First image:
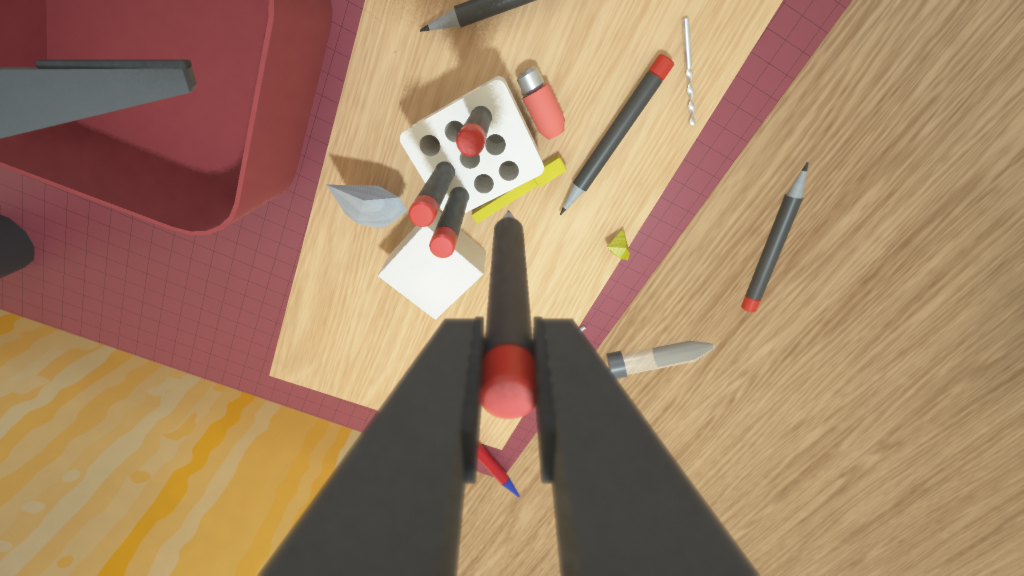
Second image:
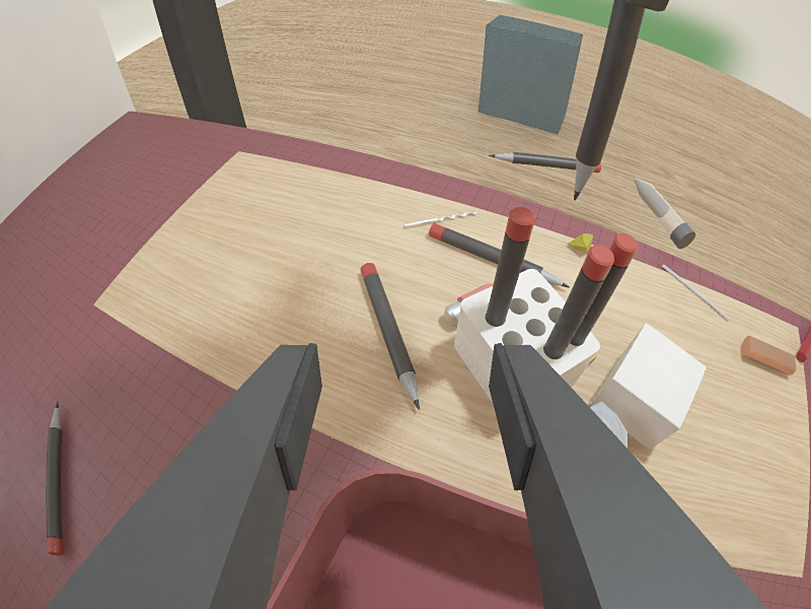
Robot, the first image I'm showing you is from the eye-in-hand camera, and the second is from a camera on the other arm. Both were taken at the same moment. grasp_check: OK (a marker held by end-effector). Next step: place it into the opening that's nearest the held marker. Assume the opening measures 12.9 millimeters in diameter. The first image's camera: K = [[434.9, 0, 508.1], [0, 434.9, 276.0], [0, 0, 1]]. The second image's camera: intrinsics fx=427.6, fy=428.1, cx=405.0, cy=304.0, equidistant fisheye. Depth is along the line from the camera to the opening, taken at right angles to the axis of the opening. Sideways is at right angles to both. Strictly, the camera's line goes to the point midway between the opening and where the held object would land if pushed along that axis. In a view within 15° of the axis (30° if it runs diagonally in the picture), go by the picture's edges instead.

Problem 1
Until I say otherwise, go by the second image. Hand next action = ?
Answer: It's lined up and straight, so push it straight in.
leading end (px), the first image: [508, 211]
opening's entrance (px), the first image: [508, 170]
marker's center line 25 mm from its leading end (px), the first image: [508, 230]
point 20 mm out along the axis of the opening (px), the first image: [508, 178]
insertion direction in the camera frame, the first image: [0.00, -0.45, 0.89]
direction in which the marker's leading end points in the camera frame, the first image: [0.00, -0.45, 0.89]
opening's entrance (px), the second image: [540, 295]
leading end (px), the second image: [574, 199]
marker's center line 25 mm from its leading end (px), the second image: [587, 159]
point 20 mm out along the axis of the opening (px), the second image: [547, 275]
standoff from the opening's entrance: 80.3 mm
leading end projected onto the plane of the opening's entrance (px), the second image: [540, 295]
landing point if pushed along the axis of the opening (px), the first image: [508, 170]
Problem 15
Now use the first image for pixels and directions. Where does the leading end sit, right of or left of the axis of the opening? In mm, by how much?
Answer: left, 0.1 mm
